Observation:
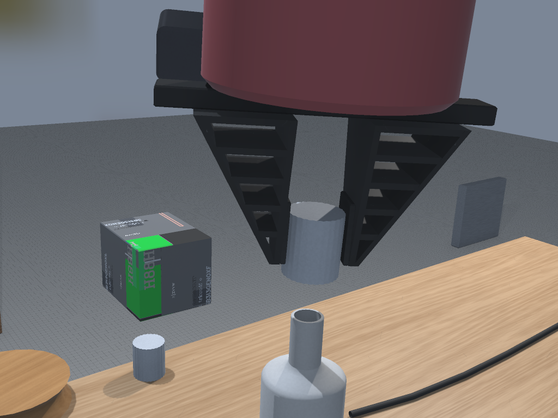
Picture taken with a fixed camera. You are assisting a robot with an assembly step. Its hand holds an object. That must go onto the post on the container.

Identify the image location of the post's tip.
[307, 315]

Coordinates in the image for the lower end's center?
[309, 272]

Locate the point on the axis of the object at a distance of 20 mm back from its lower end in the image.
[315, 214]

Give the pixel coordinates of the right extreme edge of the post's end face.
[324, 316]

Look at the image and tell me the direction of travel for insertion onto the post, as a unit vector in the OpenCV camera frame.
[-0.04, 0.96, 0.29]

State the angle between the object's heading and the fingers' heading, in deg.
0 degrees

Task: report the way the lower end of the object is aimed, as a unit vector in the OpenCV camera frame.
[-0.08, 0.94, 0.32]

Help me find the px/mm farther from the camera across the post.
1.4

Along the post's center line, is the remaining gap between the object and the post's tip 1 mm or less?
no

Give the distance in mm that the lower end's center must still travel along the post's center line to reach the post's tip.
15 mm

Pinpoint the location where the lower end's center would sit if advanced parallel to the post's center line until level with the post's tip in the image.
[307, 314]

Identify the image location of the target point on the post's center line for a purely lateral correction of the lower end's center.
[310, 273]

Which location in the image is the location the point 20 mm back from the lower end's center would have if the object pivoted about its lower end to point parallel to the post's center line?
[313, 213]

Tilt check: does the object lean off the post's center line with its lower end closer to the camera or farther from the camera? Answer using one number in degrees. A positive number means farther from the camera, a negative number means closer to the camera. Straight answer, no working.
+2
